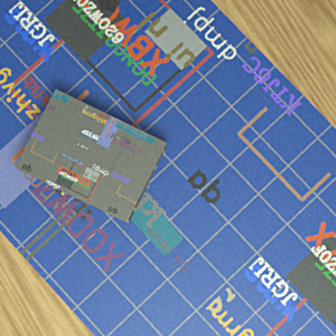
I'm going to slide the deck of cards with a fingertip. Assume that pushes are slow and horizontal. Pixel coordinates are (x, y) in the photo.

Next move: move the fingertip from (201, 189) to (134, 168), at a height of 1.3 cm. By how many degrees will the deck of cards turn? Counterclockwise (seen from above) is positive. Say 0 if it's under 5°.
0

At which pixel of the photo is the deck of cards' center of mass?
(92, 156)

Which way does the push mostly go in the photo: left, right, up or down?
left
